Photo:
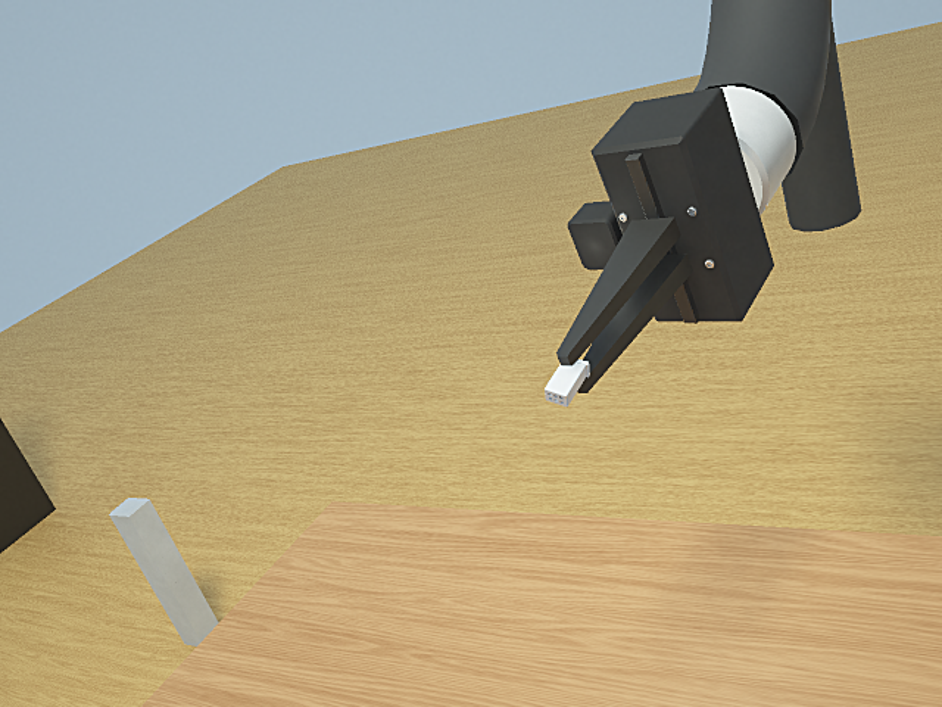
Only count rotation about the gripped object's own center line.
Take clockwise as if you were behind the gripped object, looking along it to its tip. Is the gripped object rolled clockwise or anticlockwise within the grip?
Anticlockwise

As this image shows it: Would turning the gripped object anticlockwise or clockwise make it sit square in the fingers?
Anticlockwise

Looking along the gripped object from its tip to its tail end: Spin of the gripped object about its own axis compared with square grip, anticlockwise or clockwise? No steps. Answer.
Clockwise

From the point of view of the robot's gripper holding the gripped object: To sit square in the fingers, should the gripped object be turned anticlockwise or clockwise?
Clockwise
